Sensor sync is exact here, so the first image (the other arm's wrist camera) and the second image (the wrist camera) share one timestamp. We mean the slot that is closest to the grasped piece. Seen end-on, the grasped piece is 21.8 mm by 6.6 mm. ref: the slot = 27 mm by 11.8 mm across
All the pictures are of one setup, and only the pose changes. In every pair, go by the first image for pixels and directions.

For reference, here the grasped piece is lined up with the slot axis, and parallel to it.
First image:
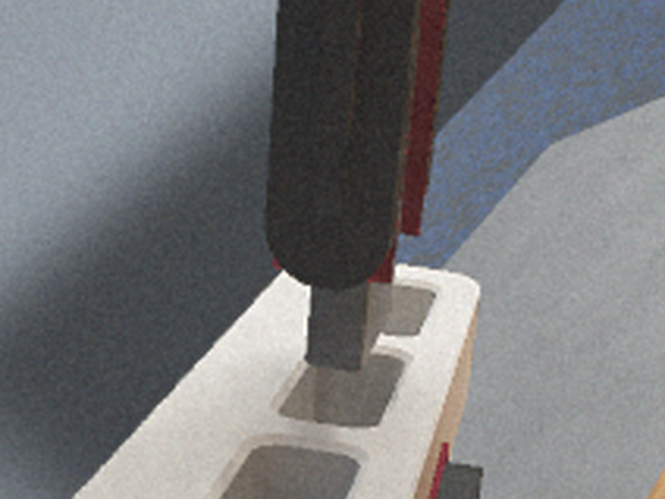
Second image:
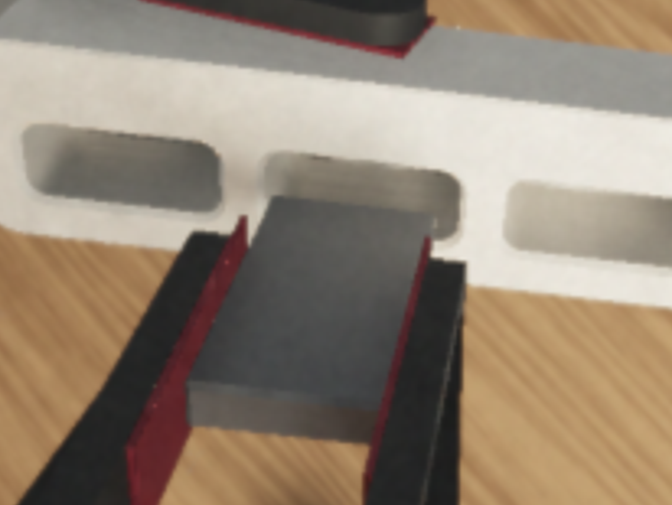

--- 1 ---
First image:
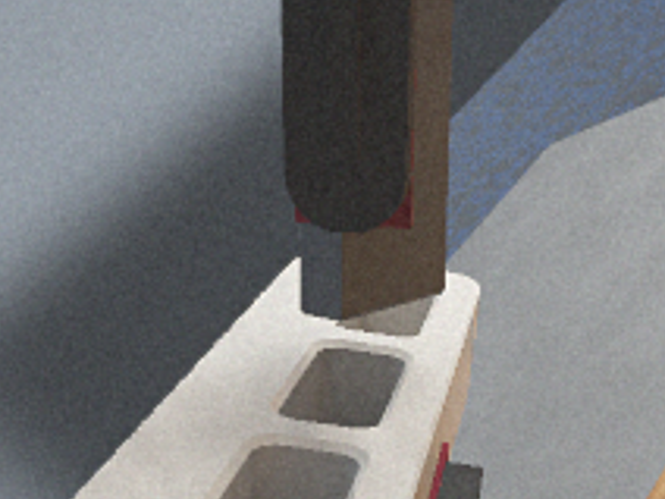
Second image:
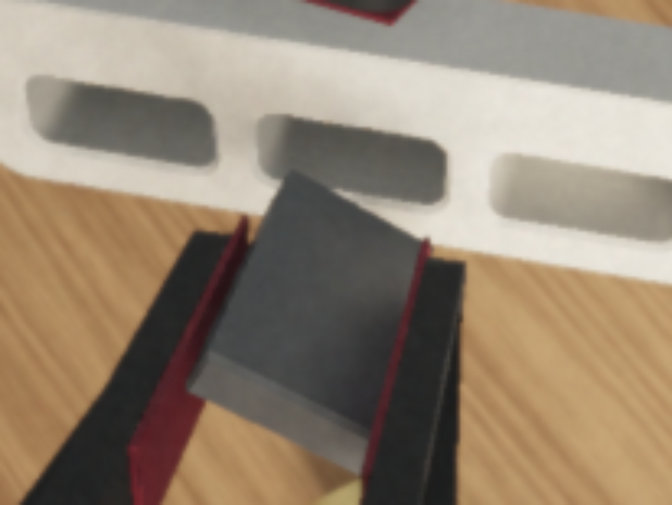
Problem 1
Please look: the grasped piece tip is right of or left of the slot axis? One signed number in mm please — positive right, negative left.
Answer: 2.7

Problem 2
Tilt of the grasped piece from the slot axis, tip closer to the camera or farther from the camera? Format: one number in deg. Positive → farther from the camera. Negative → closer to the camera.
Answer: -5.3

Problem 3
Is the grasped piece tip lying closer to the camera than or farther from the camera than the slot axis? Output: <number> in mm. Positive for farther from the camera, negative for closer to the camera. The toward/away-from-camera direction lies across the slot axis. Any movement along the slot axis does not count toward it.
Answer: 2.9

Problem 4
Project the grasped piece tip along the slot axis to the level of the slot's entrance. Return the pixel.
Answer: (369, 373)
